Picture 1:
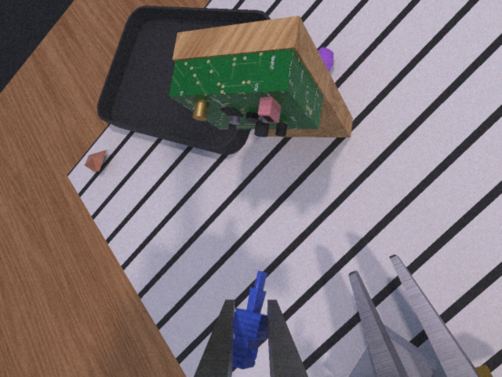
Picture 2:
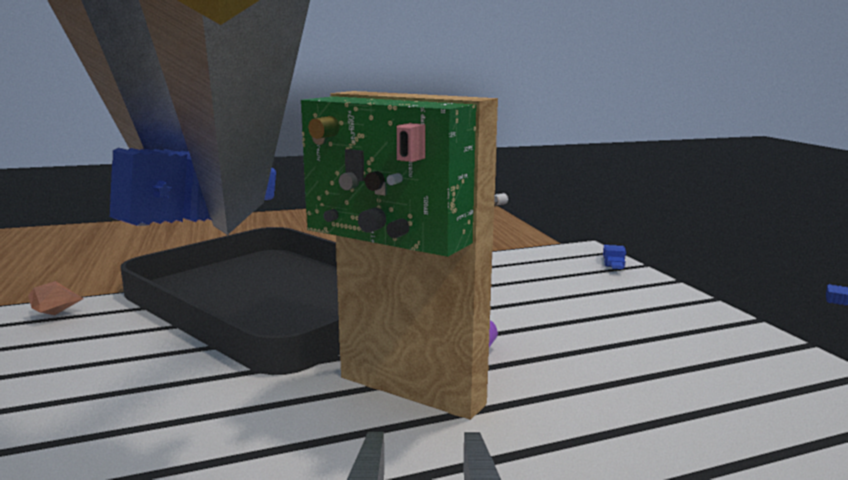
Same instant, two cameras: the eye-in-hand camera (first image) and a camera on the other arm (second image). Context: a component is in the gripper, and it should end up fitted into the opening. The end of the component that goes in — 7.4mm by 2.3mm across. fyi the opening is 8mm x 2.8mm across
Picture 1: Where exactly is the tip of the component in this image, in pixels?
[262, 271]
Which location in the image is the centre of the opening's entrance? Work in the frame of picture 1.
[268, 119]
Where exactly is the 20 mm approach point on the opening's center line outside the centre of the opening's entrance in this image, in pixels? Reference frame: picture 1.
[262, 160]
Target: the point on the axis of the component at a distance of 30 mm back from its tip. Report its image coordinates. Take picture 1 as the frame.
[246, 344]
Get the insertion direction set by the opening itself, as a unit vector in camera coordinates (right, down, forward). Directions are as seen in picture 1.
[0.15, -0.98, 0.14]
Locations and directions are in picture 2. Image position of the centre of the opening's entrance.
[403, 143]
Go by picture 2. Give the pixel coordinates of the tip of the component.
[271, 183]
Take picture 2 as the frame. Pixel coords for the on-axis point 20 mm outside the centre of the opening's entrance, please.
[367, 152]
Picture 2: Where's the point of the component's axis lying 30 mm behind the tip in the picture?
[159, 185]
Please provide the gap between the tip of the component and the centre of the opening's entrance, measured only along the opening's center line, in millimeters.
68.9 mm
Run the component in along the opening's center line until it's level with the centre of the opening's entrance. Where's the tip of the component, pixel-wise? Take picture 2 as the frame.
[424, 146]
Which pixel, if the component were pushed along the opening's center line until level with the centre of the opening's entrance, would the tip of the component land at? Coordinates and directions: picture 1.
[284, 119]
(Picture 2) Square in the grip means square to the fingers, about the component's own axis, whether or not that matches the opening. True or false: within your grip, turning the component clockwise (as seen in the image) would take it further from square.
False
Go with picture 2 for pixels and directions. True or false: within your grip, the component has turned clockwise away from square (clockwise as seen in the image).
False
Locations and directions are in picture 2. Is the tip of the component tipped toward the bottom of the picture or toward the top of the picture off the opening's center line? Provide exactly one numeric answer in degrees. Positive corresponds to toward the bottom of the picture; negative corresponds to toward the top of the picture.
9
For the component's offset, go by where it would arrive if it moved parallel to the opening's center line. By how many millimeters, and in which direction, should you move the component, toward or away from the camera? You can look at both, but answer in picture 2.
7.5 mm away from the camera
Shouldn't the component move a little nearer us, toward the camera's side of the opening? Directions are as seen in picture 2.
No
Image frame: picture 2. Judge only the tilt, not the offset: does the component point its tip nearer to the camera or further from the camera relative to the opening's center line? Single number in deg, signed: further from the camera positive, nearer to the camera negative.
1
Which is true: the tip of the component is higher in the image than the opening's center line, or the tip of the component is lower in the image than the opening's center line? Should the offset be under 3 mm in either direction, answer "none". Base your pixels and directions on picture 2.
none
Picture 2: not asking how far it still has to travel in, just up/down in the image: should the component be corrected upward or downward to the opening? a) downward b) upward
b
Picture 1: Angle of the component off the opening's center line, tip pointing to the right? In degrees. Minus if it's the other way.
5
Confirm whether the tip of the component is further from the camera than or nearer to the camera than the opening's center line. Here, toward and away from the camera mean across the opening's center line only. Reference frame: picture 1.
nearer
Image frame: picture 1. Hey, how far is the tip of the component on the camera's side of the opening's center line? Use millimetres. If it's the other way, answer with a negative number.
3.1
